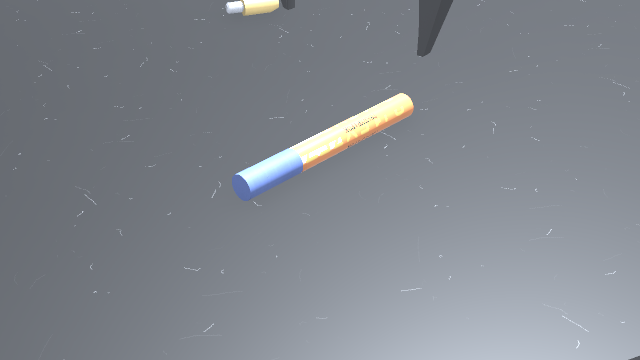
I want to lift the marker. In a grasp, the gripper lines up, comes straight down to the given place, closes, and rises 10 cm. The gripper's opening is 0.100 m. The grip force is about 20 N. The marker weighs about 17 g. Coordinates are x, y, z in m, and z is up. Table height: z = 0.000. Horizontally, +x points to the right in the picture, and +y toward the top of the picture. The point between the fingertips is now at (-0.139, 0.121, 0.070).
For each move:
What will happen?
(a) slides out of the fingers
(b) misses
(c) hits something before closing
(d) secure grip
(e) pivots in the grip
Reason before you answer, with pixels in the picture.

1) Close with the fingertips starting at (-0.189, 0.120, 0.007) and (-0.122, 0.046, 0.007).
Open fingertips: (270, 123) and (384, 188)
Their height above the table: 0.007 m
Way in: clear.
The fingers overlap it by 0.009 m from their tips.
Width at the pads: 0.016 m
Once gripped, the pads press on it head-on.
Weight: about 17 g
Center of mass: (329, 143), 0.009 m horizontally from the middle of where it's gripped
The pads can hold that.
Answer: d
